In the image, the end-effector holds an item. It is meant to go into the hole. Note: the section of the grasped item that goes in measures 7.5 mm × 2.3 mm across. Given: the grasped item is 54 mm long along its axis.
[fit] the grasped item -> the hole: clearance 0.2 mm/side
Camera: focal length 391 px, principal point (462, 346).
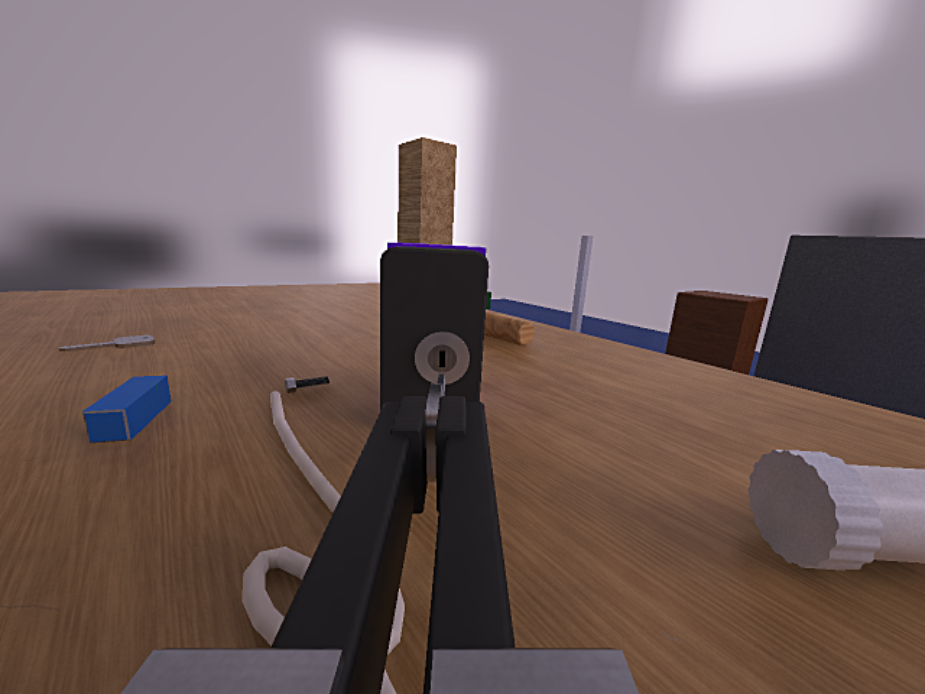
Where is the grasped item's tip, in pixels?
(442, 380)

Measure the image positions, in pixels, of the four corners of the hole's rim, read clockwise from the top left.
(439, 350), (445, 350), (444, 367), (438, 366)

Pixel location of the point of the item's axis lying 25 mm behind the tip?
(438, 406)

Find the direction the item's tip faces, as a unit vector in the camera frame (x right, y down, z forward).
[0.00, -0.28, 0.96]

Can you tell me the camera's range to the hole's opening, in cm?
18.1 cm

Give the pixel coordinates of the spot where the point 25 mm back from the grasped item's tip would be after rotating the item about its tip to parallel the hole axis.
(441, 405)

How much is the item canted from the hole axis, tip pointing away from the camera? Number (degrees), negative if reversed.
-1

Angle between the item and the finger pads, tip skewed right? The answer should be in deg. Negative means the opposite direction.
0
